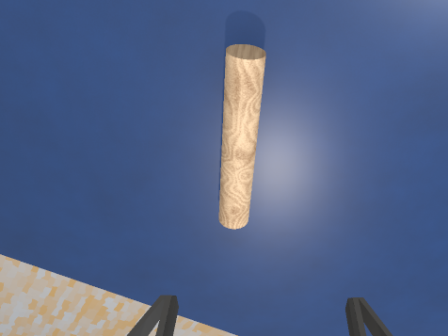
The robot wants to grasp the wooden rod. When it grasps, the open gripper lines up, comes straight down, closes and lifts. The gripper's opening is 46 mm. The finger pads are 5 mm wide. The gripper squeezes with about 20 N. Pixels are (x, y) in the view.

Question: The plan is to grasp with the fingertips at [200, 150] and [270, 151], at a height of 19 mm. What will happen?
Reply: It slips out of the fingers as they lift.
